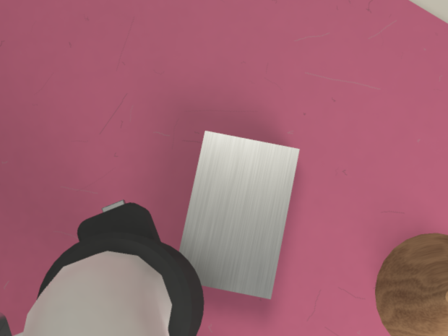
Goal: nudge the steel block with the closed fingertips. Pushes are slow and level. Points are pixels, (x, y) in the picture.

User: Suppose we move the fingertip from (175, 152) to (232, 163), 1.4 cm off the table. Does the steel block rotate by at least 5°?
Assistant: Yes

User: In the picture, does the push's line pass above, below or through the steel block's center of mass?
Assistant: Above it

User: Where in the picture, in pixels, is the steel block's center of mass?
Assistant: (238, 215)
